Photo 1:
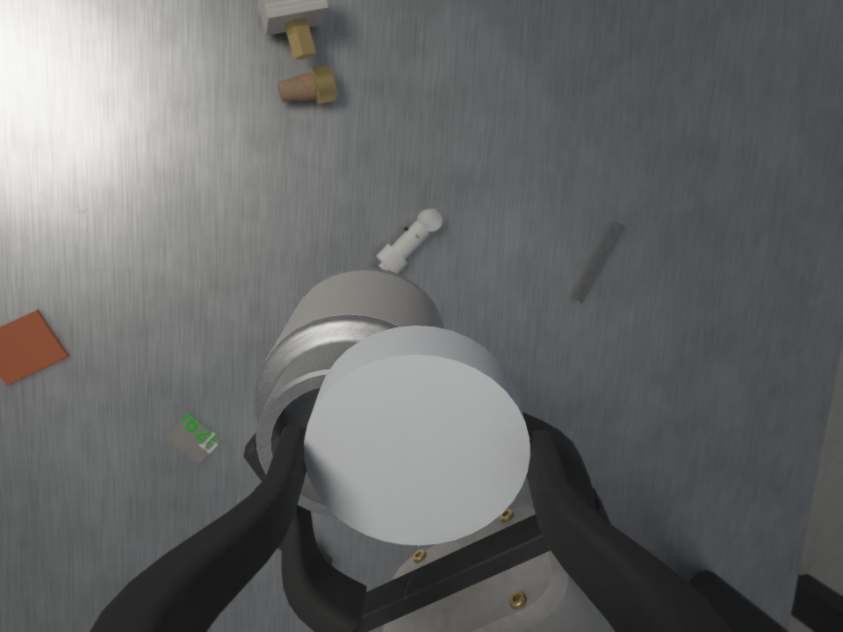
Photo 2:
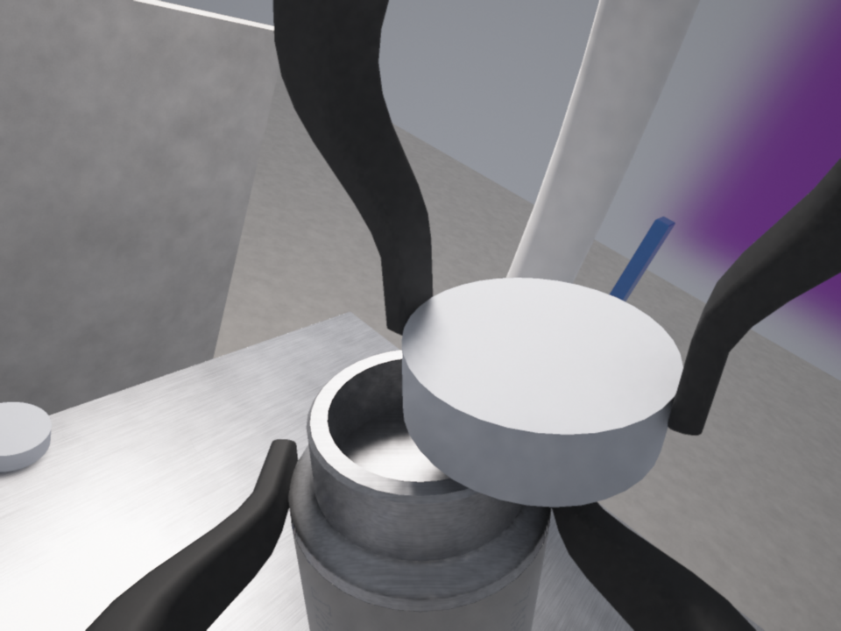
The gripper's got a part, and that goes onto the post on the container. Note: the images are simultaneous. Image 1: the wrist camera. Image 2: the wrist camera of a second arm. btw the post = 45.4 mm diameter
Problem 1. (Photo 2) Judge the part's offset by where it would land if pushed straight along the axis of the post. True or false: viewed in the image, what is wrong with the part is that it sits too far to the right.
True
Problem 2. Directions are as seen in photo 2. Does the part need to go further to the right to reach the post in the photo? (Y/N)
N
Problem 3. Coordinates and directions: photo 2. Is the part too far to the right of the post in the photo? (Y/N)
Y
